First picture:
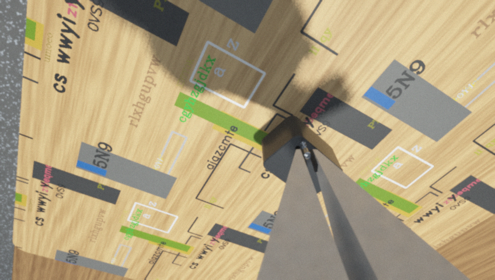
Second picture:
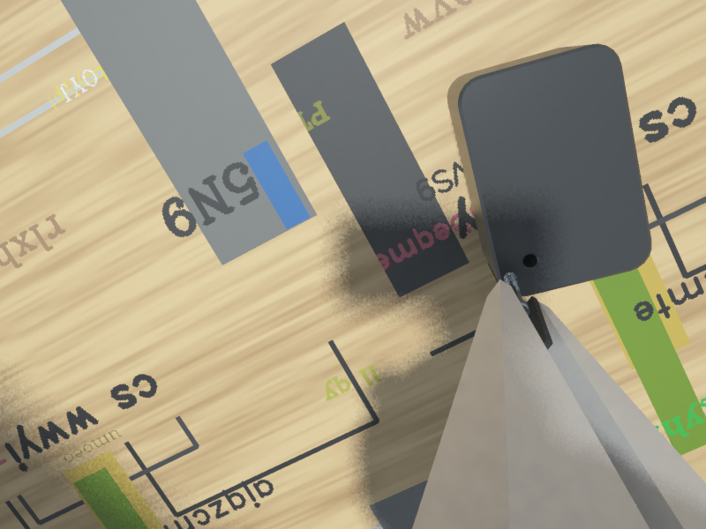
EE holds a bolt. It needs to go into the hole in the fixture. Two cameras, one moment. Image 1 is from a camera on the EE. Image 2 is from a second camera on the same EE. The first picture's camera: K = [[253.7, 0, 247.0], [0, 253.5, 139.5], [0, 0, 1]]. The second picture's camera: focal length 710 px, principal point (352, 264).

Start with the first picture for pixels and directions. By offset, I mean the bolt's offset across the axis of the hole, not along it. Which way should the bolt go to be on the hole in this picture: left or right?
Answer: left
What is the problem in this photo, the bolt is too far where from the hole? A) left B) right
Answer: B
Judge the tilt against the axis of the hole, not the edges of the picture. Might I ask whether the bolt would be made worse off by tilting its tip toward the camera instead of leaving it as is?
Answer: No
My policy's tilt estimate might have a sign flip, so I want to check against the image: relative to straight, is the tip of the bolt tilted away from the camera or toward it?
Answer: The tip is tilted away from the camera.
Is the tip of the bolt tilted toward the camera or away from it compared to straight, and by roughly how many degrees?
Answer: Away from the camera, 9.6°
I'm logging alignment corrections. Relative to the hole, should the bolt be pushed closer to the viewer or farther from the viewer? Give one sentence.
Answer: It should be pushed farther from the viewer.
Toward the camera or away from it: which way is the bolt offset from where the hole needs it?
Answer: Toward
